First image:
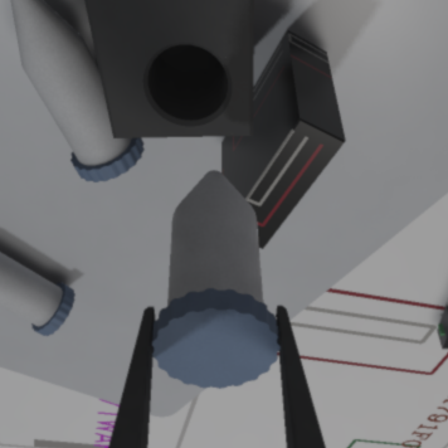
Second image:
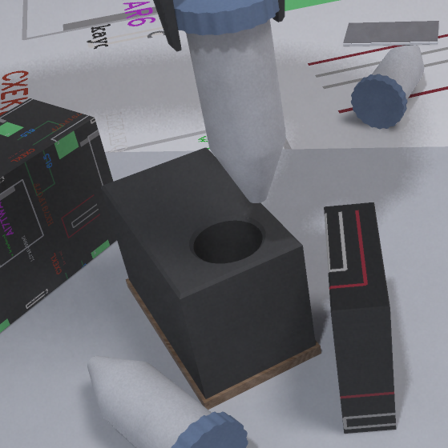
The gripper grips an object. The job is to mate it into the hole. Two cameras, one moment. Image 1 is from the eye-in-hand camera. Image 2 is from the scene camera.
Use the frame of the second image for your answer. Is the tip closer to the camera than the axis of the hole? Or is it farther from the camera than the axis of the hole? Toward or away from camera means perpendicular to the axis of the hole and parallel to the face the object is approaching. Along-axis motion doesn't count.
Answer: closer

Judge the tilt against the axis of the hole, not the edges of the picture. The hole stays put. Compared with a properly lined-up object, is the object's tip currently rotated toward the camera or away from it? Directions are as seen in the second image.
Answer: The tip is rotated 2.5° toward the camera.

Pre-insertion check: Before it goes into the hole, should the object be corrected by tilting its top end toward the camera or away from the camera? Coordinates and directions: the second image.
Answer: Its top end should be tilted 2.5° toward the camera.
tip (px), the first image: (214, 178)
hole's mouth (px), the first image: (188, 86)
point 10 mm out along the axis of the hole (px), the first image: (187, 103)
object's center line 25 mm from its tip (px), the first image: (214, 227)
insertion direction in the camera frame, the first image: [-0.04, -0.81, 0.59]
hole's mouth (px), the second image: (227, 238)
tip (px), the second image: (257, 198)
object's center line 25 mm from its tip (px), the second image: (247, 136)
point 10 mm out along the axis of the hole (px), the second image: (223, 217)
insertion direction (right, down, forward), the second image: [0.09, 0.79, 0.60]
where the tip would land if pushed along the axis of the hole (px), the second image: (266, 254)
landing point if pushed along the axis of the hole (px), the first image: (214, 133)

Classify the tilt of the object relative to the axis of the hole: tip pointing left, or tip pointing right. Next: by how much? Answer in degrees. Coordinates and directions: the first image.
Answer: 0.4 deg left
